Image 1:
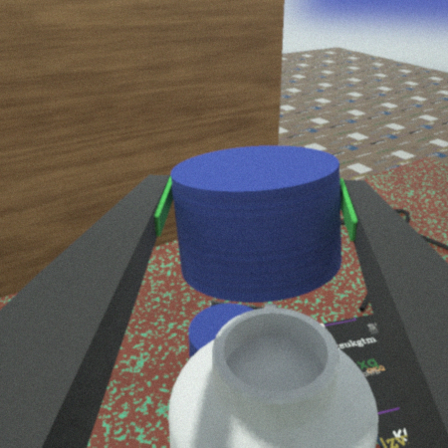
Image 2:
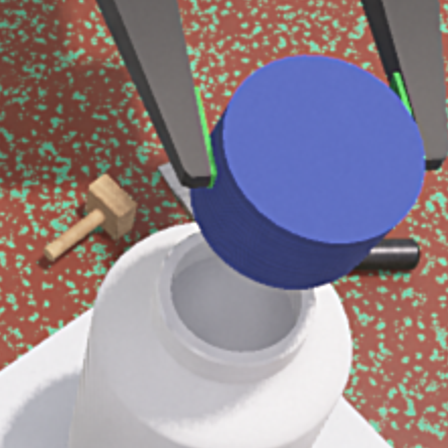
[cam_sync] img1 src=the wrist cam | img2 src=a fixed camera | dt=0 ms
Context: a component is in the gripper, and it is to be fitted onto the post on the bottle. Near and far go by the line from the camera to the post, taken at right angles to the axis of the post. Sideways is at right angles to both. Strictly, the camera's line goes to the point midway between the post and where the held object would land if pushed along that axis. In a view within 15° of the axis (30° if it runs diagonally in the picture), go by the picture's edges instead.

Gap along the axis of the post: 33.8 mm
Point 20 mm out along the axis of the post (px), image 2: (251, 250)
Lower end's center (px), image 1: (261, 261)
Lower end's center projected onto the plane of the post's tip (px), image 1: (258, 358)
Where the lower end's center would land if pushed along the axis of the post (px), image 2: (254, 276)
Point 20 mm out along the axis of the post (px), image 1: (278, 293)
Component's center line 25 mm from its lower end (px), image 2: (322, 149)

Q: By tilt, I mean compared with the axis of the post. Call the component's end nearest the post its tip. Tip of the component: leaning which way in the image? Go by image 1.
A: Right
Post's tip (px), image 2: (236, 292)
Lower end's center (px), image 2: (283, 200)

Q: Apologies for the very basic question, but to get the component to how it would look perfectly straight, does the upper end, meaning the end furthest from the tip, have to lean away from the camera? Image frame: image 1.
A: No

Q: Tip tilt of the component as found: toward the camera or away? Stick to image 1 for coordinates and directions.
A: As found, the tip is tilted 8° toward the camera.
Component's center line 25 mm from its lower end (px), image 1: (255, 170)
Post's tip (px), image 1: (275, 348)

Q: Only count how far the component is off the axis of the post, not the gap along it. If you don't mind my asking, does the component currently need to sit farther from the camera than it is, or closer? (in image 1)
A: farther

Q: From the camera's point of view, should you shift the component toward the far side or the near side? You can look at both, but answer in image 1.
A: The far side
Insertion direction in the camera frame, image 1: [-0.02, 0.92, 0.38]
